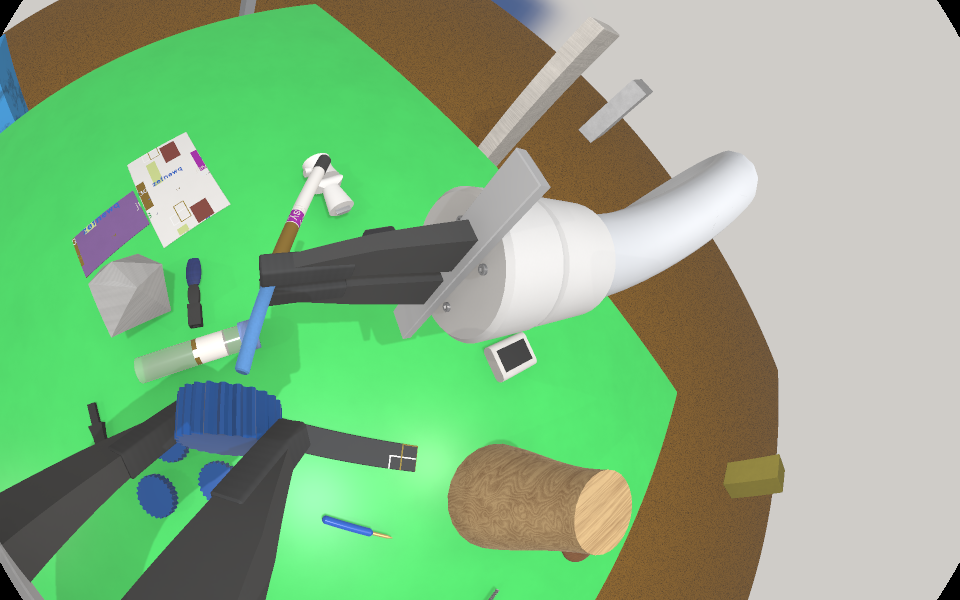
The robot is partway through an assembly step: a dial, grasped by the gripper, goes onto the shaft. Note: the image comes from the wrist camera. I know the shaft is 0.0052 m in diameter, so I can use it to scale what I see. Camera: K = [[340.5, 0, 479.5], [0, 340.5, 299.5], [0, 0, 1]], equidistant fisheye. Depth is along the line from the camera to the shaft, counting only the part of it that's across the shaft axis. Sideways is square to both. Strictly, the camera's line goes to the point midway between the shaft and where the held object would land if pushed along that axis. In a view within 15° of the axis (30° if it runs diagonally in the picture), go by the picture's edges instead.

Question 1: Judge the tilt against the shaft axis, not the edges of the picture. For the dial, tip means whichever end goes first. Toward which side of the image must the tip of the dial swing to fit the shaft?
Right
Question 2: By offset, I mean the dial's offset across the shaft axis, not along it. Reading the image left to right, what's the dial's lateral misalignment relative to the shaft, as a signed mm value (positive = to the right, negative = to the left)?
-2 mm
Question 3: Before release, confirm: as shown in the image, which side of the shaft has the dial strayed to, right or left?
Left
